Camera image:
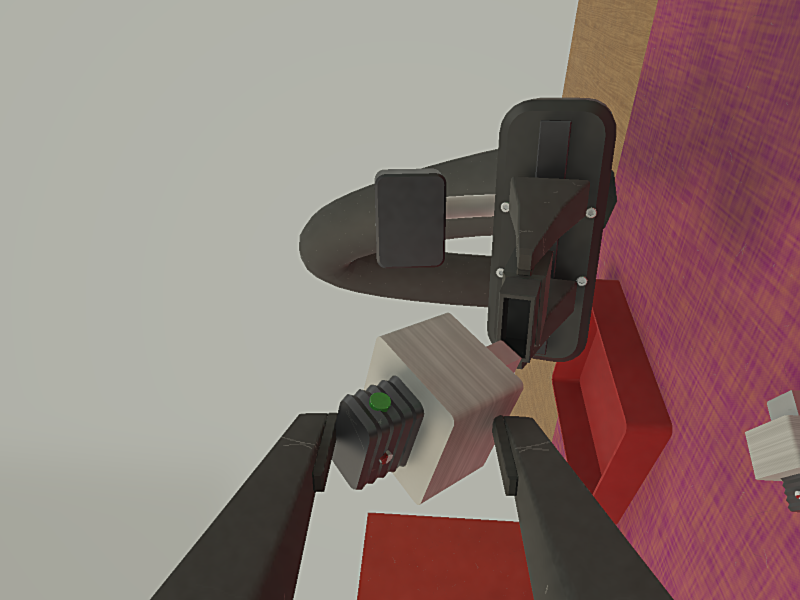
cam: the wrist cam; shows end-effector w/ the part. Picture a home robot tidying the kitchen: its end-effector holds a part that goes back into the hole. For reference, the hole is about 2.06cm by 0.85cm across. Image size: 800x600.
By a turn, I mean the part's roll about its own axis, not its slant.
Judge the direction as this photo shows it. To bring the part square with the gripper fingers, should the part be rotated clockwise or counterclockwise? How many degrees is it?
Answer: 20° counterclockwise
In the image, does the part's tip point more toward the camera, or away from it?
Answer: Away
